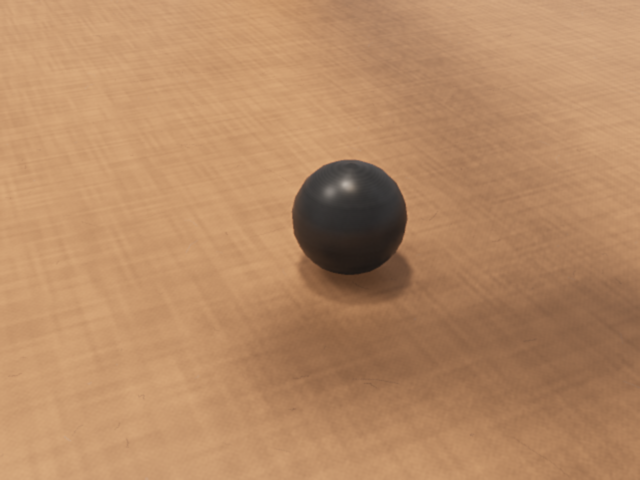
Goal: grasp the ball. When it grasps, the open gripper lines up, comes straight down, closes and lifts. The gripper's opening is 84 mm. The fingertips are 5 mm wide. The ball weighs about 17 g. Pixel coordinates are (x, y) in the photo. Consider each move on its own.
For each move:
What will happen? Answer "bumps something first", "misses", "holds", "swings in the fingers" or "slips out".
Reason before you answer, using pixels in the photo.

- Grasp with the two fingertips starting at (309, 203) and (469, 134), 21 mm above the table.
Way in: a finger hits the ball at (314, 174).
Answer: bumps something first

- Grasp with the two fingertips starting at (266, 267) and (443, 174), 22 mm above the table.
Way in: clear.
The fingers overlap it by 15 mm from their tips.
Width at the pads: 35 mm
Once gripped, the pads press on it about 15° from head-on.
Weight: about 17 g
Center of mass: (349, 217), 7 mm horizontally from the middle of where it's gripped
The pads can hold that.
Answer: holds

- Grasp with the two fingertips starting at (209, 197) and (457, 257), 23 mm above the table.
Way in: clear.
The fingers overlap it by 10 mm from their tips.
They meet a corner or a slope.
That's too steep for friction to hold.
Answer: slips out

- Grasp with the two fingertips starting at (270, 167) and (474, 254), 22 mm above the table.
Way in: clear.
The fingers overlap it by 16 mm from their tips.
Width at the pads: 36 mm
Once gripped, the pads press on it about 15° from head-on.
Weight: about 17 g
Center of mass: (349, 217), 4 mm horizontally from the middle of where it's gripped
The pads can hold that.
Answer: holds
